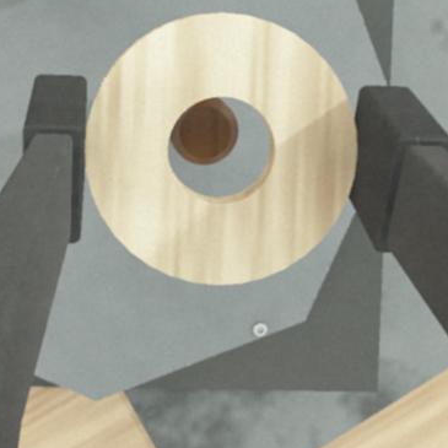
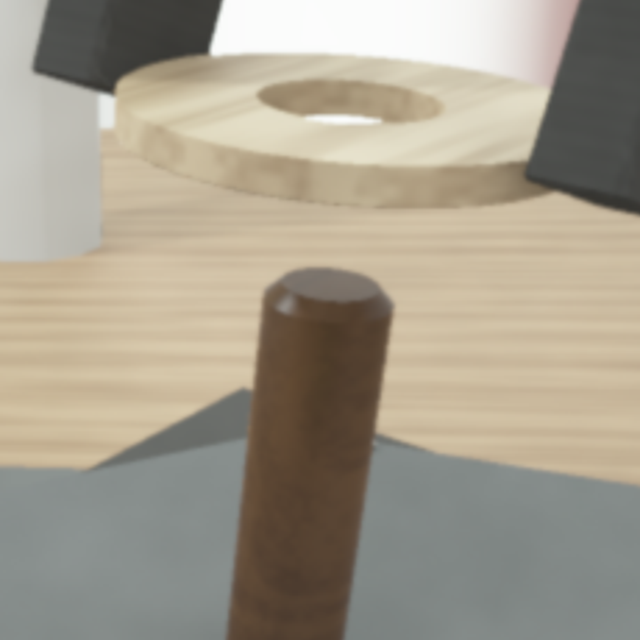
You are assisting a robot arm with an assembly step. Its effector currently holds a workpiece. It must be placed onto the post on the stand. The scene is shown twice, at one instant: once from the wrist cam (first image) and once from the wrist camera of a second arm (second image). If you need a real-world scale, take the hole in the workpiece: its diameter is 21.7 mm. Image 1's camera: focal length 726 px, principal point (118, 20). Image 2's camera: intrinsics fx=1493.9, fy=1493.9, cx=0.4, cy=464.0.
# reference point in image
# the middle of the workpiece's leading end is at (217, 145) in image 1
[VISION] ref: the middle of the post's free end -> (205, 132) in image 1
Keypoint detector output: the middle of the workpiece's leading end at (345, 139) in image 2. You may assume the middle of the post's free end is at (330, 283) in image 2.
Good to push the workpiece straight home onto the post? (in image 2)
Yes. It's lined up and straight, so slide it straight on.
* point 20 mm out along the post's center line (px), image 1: (219, 151)
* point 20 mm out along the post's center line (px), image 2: (351, 122)
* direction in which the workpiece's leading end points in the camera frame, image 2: [-0.02, 0.89, 0.46]
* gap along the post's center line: 18.2 mm
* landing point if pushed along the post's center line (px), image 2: (326, 285)
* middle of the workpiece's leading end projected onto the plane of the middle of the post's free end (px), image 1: (205, 128)
